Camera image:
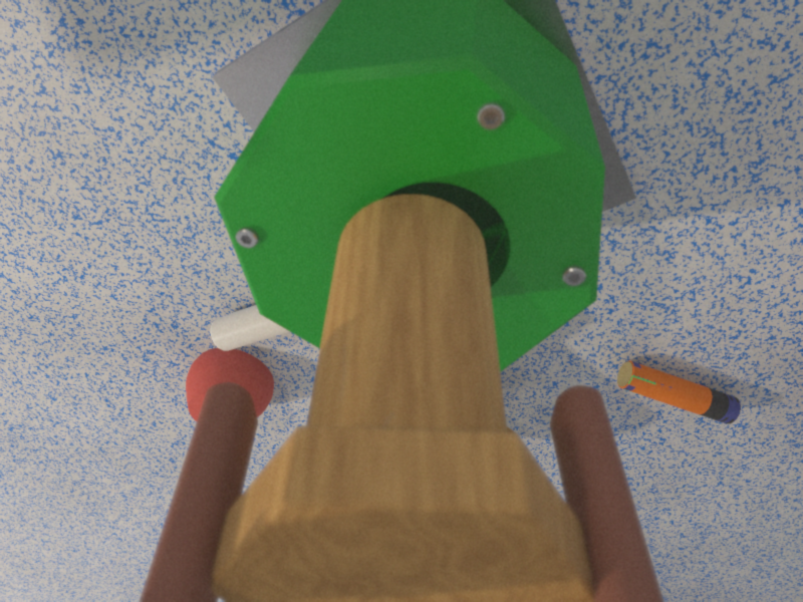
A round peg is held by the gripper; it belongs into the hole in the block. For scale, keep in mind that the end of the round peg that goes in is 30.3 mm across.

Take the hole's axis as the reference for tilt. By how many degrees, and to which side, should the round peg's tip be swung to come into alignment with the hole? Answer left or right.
5 degrees, right
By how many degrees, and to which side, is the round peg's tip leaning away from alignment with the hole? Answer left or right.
5 degrees, left
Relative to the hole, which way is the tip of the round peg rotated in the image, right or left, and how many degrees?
Left, 5 degrees
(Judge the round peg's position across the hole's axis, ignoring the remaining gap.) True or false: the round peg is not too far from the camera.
False
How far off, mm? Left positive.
4.4 mm
